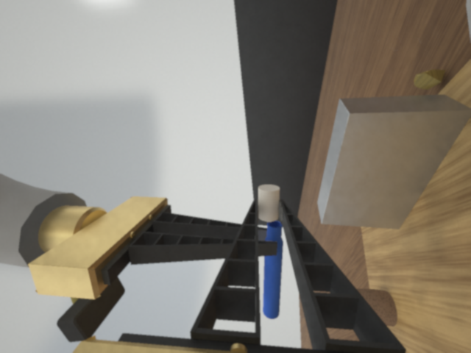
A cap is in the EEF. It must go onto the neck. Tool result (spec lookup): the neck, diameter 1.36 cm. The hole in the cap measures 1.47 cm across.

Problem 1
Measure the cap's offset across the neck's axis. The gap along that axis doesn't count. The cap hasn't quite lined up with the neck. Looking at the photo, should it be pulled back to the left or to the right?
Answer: It should be pulled back to the right.
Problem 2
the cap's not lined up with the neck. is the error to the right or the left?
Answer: to the left
